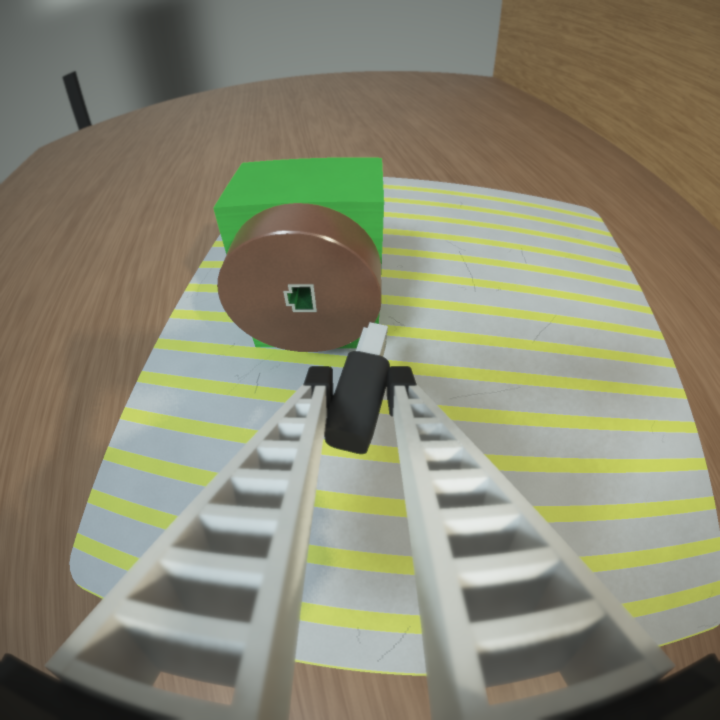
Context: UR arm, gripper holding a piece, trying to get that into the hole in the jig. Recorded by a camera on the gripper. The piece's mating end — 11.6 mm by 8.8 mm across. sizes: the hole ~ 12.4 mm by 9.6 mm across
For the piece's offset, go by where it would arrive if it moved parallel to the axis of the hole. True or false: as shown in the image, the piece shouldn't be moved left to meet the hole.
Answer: False
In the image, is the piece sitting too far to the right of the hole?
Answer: Yes
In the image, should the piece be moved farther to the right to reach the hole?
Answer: No
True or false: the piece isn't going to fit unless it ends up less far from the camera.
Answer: True
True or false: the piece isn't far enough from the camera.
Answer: False
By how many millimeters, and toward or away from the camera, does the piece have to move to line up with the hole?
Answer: 2.3 mm toward the camera.
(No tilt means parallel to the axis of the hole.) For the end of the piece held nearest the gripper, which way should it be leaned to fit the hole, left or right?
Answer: right
